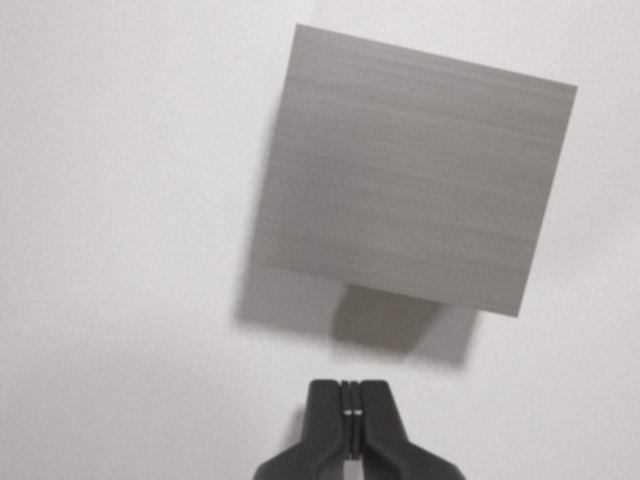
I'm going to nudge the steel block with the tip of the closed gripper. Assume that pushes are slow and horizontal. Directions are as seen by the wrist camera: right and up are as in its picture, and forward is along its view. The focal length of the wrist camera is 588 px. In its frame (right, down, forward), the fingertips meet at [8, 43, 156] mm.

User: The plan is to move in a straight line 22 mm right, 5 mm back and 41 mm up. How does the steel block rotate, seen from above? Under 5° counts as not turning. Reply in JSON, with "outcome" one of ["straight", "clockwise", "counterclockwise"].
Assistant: {"outcome": "counterclockwise"}
